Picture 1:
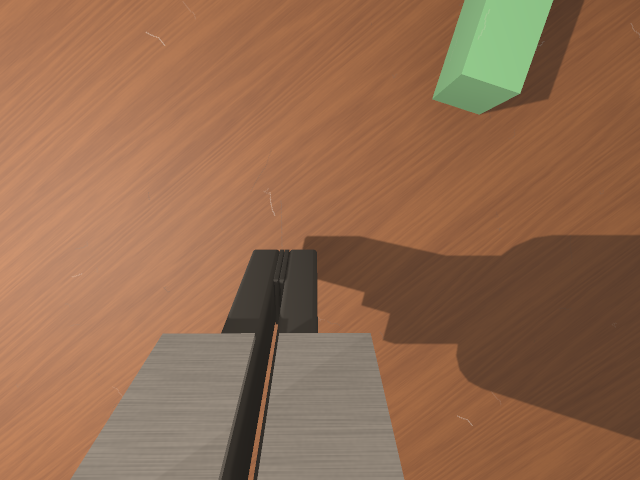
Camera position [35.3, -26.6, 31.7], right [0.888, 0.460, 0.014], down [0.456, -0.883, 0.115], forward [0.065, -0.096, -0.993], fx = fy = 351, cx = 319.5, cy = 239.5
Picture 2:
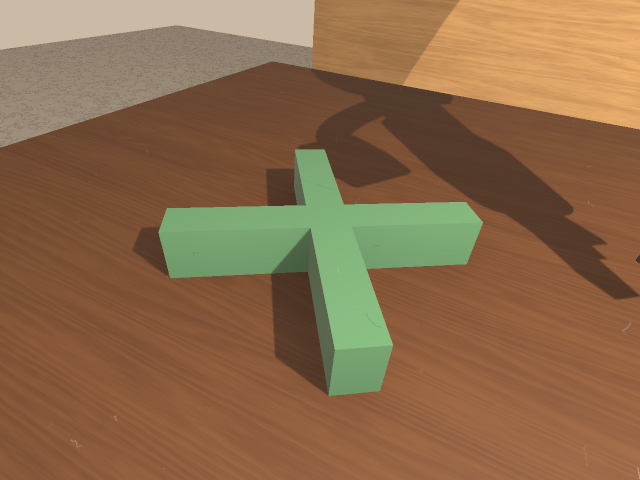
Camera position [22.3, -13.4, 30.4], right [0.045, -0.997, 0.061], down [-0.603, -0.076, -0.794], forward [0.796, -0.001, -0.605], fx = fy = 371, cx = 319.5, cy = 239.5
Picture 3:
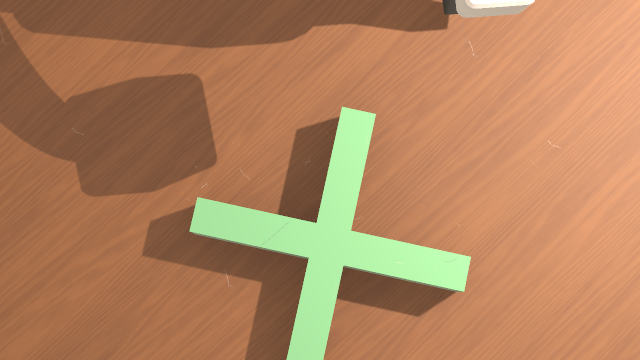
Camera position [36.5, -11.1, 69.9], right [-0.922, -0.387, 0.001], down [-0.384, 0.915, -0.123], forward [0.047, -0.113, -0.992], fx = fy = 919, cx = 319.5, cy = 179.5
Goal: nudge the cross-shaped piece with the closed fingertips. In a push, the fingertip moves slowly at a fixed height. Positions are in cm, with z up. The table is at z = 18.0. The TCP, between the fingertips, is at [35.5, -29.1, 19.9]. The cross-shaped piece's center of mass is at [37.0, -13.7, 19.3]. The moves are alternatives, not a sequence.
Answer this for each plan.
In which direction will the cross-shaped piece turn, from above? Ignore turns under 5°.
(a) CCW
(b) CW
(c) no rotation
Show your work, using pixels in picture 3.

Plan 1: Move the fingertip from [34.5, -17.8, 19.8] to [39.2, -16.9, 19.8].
Center of mass: [329, 245]
Path: [401, 194] to [315, 176]
Looking along the push, its line passes 3.5 cm right of the center of mass.
Pushing on the right turns it counterclockwise.
Answer: a

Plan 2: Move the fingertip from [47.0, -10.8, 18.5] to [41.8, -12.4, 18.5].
Center of mass: [329, 245]
Path: [146, 224] to [241, 235]
Looking along the push, its line passes 0.1 cm left of the center of mass.
That leaves almost no lever to turn it.
Answer: c
